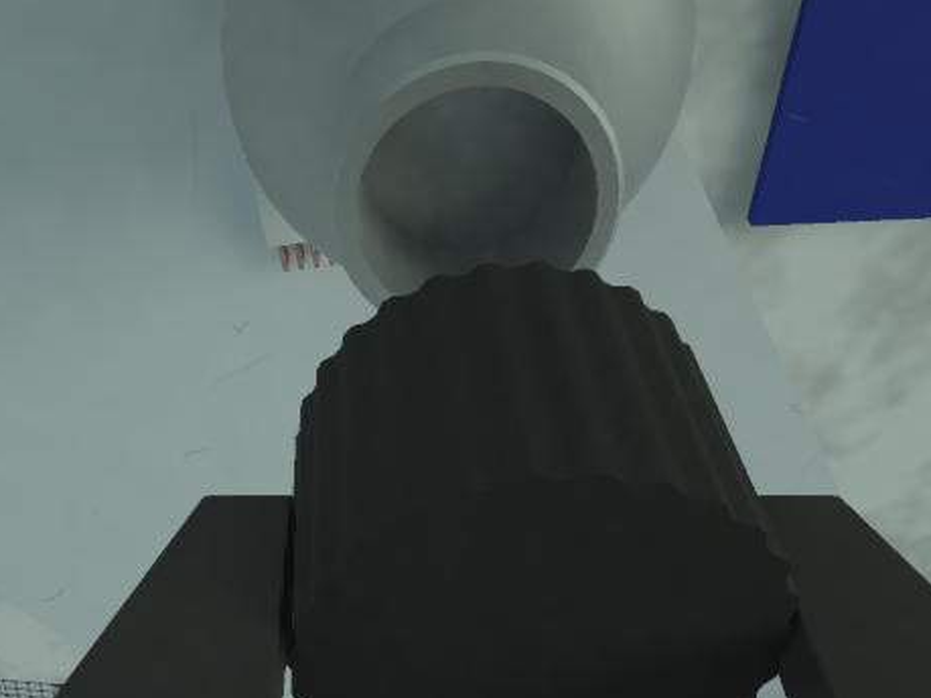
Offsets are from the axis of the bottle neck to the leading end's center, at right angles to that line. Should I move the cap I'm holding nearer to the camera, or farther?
I should move it nearer.
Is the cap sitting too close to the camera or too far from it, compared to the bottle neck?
Too far
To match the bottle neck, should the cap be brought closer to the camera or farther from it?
Closer
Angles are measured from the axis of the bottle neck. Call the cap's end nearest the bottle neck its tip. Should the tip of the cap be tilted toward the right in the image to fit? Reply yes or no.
yes
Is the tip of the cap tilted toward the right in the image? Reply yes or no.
no
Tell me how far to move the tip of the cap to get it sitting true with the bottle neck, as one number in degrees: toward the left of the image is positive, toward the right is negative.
-2°
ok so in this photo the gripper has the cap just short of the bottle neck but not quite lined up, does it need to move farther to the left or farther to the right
farther to the right
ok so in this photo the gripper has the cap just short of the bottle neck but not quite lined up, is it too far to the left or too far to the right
too far to the left
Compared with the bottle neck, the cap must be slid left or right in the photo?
Right
